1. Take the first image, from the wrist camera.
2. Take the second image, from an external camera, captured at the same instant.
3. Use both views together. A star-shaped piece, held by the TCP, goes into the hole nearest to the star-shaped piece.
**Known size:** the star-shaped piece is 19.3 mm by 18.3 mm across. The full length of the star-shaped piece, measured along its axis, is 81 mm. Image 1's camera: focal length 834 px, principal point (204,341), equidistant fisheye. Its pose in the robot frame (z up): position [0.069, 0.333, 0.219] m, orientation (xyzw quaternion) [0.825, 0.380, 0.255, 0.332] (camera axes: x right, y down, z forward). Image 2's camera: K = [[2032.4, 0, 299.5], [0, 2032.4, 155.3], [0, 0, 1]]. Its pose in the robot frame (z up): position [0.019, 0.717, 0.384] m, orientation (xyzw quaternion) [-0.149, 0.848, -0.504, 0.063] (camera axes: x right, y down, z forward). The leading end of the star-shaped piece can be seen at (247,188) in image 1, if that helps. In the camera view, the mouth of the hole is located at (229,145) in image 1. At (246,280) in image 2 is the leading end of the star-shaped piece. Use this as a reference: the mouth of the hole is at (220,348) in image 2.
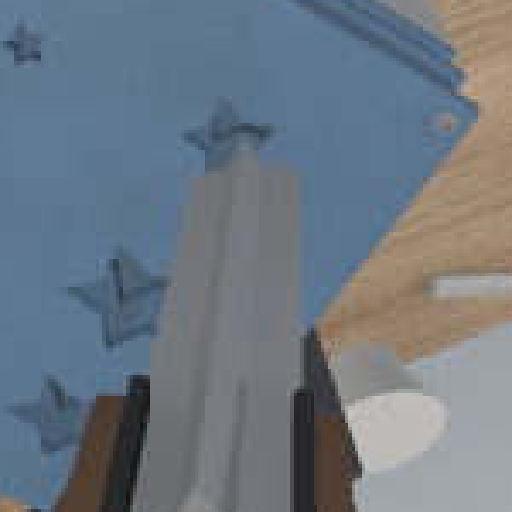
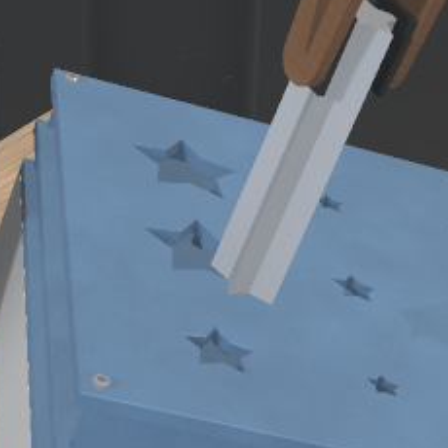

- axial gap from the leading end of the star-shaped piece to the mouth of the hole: 25.9 mm
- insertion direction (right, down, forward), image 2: [-0.35, 0.84, 0.42]
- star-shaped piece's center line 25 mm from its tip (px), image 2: (281,202)
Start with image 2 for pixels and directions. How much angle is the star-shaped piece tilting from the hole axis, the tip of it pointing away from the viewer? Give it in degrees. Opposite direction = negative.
3
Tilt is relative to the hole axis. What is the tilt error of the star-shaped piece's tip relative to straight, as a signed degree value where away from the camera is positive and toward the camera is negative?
+3°
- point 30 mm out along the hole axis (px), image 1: (215,221)
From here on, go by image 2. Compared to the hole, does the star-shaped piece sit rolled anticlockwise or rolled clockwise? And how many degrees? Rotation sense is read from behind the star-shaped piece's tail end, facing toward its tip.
clockwise, 1 degree
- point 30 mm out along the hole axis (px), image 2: (258,255)
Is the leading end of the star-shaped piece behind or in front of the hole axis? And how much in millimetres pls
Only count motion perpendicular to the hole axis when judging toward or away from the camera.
in front, 7.3 mm
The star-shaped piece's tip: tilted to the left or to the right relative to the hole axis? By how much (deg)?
left, 1 degree
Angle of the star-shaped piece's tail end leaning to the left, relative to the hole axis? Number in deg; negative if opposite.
-1
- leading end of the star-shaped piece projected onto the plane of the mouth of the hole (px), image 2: (213,361)
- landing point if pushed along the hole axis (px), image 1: (256,126)
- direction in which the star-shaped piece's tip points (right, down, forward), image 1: [0.09, -0.61, 0.79]
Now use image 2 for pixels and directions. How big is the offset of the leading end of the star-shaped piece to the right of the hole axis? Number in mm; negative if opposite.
-0.3
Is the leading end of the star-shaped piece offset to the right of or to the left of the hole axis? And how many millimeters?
left, 0.3 mm
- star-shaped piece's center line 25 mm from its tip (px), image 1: (240,261)
